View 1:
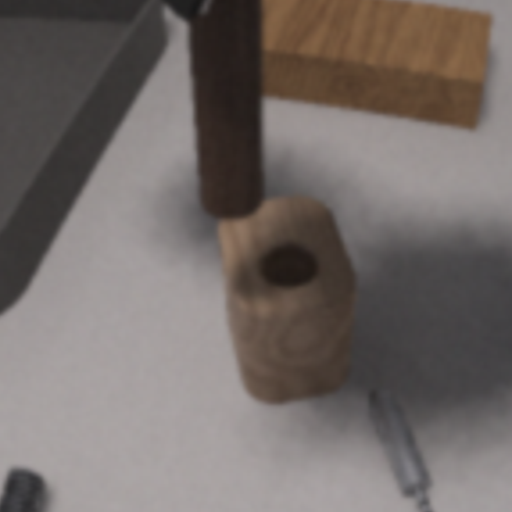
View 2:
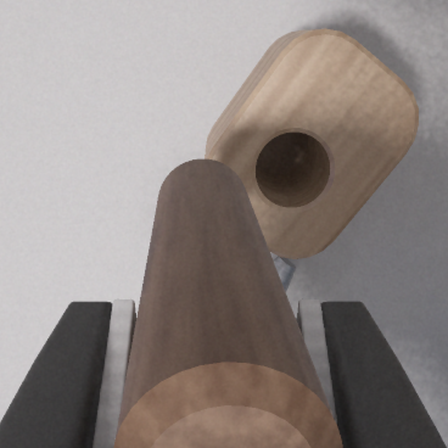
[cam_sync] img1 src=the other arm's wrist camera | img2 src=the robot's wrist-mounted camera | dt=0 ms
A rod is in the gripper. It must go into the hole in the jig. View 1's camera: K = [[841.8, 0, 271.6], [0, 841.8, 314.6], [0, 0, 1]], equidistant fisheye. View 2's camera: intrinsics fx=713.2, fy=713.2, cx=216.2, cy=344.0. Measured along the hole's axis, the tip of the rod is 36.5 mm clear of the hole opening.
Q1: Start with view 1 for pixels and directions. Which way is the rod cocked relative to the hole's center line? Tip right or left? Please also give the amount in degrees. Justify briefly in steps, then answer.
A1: Tip at (232, 204)
50 mm back along its center line: (224, 23)
If it were straight, that would be at (218, 27)
The difference has a component of 6.4 px right
At about 4.9 px/mm, that's 6.4 / 4.9 = 1.3 mm
Its back end leans asin(1.3 / 50) = 1° that way, so its tip points left
So: 1° left

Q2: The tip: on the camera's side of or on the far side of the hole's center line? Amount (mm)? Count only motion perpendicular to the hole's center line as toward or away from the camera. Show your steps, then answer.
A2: Tip at (232, 204), hole at (288, 263)
Gap along the axis ≈ 36.5 mm
Pushed straight in, it lands at (240, 301)
Its miss has a component of 35.9 px towards the camera
Scale that way ≈ 2.67 px/mm
Offset = 35.9 / 2.67 = 13.4 mm
So: 13.4 mm to the camera's side

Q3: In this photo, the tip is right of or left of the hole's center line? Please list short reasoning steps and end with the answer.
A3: Tip at (232, 204), hole at (288, 263)
Gap along the axis ≈ 36.5 mm
Pushed straight in, it lands at (240, 301)
Its miss has a component of 50.4 px left
Scale that way ≈ 3.58 px/mm
Offset = 50.4 / 3.58 = 14.1 mm
So: left

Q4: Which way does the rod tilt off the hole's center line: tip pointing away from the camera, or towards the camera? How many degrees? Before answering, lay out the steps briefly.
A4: Tip at (232, 204)
50 mm back along its center line: (224, 23)
If it were straight, that would be at (218, 27)
The difference has a component of 3.6 px away from the camera
At about 2.46 px/mm, that's 3.6 / 2.46 = 1.5 mm
Its back end leans asin(1.5 / 50) = 2° that way, so its tip points towards the camera
So: 2° towards
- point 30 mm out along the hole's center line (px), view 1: (287, 185)
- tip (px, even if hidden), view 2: (202, 202)
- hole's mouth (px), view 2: (293, 171)
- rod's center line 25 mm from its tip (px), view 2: (206, 239)
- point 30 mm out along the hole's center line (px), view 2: (309, 200)
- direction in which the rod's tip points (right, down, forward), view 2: [-0.04, -0.40, 0.92]
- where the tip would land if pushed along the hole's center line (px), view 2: (205, 166)
